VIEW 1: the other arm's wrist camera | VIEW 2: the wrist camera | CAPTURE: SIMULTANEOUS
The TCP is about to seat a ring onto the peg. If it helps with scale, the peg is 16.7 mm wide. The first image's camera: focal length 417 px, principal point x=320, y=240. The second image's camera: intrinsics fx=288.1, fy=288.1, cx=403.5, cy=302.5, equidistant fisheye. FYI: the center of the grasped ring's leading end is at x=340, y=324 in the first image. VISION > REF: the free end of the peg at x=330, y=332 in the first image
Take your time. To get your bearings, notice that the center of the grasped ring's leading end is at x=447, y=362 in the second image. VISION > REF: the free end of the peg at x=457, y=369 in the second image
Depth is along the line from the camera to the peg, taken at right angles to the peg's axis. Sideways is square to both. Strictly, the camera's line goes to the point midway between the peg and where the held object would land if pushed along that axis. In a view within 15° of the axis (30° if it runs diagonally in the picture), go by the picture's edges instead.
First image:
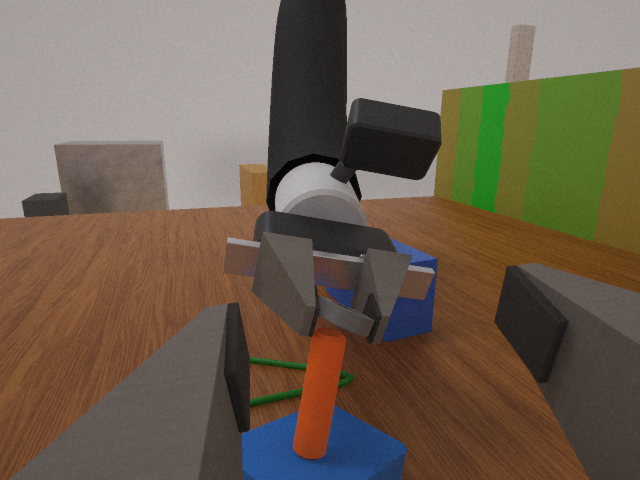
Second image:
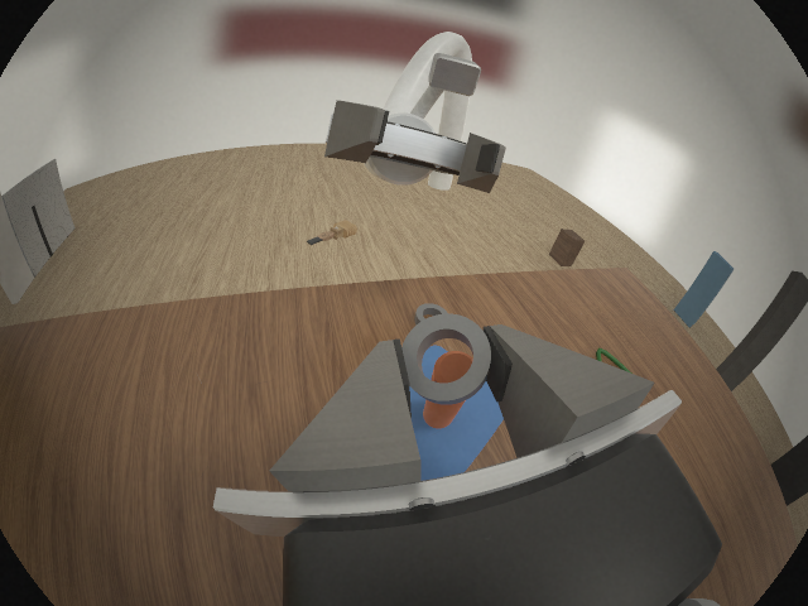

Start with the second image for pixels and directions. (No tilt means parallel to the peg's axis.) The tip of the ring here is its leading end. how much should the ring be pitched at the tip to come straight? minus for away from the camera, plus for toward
+13°
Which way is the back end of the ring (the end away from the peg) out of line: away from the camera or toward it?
Toward it
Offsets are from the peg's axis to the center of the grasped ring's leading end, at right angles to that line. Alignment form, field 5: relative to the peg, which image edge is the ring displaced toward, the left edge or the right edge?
Left edge
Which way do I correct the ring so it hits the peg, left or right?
right
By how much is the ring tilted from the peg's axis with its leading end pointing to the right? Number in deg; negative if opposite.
10
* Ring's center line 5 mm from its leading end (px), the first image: x=344, y=314
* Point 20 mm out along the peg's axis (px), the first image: x=337, y=292
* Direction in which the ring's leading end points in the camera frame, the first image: [-0.41, 0.91, -0.07]
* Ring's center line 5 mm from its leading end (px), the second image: x=446, y=358
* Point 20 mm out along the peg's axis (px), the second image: x=468, y=341
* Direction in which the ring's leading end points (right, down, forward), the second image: [0.25, 0.47, 0.85]
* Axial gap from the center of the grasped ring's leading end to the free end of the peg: 5 mm
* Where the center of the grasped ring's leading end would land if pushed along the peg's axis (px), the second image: x=445, y=368
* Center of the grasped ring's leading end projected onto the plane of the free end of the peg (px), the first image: x=338, y=333
